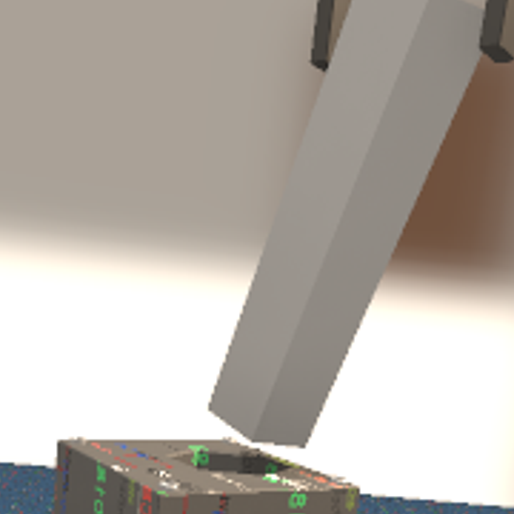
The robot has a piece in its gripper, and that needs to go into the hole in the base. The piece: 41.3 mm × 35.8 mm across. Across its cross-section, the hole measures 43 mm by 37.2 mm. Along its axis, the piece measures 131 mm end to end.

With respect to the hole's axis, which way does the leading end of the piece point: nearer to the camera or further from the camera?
further
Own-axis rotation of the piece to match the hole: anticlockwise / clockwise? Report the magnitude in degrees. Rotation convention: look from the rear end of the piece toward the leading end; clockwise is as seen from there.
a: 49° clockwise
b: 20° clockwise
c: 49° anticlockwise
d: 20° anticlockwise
b
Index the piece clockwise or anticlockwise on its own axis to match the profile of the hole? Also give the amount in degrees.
clockwise, 20°
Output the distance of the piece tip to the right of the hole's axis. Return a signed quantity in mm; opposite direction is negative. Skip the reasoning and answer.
8.9
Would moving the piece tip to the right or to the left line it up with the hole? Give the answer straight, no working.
left
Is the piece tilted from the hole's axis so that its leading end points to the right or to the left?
left
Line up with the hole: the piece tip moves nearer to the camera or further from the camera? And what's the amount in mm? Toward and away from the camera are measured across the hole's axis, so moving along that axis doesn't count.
Can't tell exactly from this view: somewhere between 9.0 mm nearer and 13.0 mm further. I'd look again from closer, or from another side.
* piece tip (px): [260, 416]
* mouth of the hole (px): [229, 461]
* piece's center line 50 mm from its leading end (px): [314, 281]
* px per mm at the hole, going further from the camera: 0.5
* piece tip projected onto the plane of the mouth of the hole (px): [255, 462]
